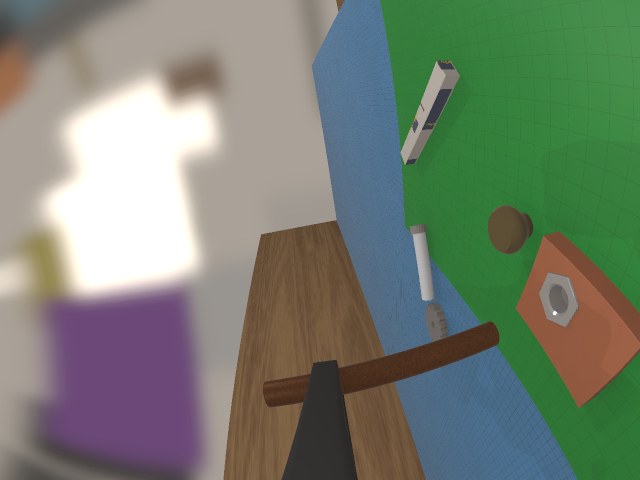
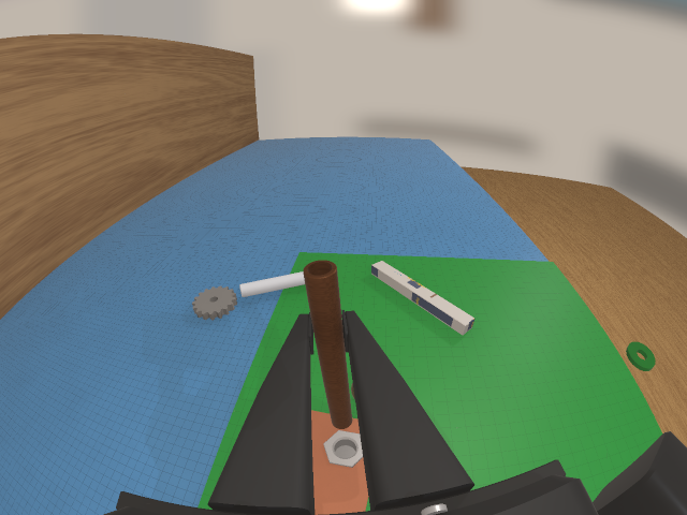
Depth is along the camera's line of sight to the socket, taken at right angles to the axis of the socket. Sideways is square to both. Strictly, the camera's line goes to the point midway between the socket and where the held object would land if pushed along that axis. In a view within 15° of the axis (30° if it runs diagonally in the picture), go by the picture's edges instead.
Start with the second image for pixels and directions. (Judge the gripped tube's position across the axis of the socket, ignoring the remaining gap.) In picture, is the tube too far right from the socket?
No

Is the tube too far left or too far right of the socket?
left

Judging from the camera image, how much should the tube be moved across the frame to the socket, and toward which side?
1.3 mm toward the right

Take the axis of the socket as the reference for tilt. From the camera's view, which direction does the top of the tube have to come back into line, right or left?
Right

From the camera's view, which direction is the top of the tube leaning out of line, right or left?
Left

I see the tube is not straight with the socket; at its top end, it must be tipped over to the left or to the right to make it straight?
It must be tipped to the right.

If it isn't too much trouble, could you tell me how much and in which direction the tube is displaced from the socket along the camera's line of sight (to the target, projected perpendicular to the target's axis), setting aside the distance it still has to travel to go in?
3.1 mm toward the camera

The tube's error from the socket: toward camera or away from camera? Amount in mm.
Toward camera, 3.1 mm.
